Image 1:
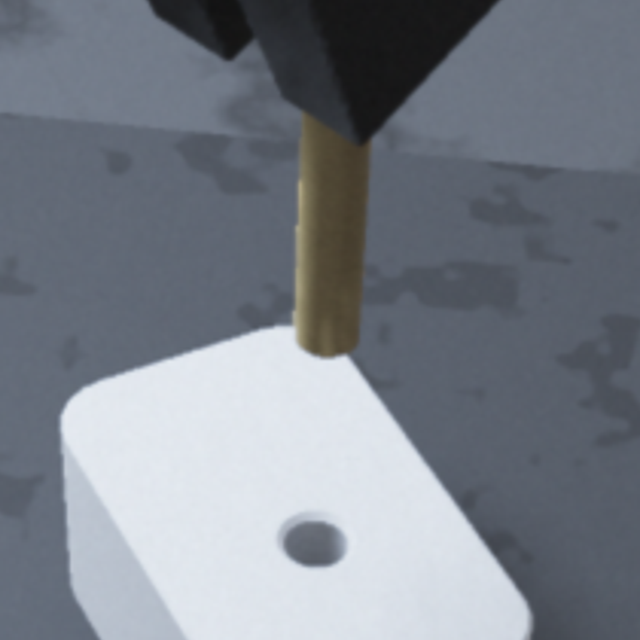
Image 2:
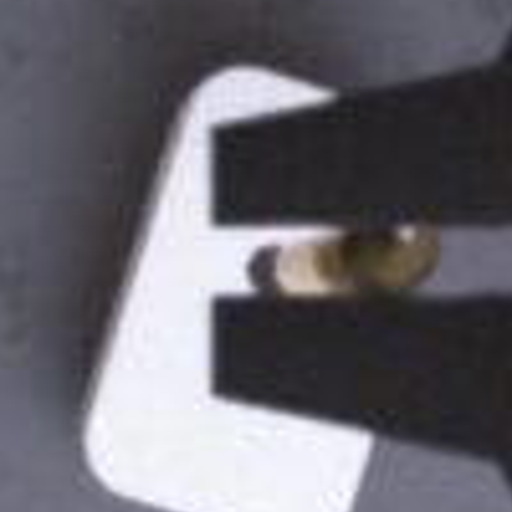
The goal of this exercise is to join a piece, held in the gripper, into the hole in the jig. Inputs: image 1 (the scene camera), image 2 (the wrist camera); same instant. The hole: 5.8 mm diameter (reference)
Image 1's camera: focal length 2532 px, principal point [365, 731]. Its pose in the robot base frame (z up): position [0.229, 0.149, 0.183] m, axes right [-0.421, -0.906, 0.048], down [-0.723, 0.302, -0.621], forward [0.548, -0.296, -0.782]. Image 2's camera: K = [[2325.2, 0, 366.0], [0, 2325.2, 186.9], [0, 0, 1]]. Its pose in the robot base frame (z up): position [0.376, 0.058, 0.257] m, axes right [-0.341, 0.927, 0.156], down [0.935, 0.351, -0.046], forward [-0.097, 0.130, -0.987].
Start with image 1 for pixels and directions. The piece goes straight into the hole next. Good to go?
Yes. It's lined up and straight, so guide it straight in.
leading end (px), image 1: [326, 341]
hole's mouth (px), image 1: [316, 539]
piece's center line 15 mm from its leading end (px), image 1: [333, 193]
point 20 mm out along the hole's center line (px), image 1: [324, 370]
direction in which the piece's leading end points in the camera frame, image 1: [-0.05, 0.62, 0.78]
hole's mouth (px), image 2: [274, 269]
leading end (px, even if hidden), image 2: [303, 266]
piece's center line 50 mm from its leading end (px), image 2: [393, 258]
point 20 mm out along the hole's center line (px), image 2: [299, 267]
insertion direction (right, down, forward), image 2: [-0.16, 0.05, 0.99]
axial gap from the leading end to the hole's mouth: 23 mm
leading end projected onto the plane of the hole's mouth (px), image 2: [273, 269]
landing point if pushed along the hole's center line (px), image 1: [316, 539]
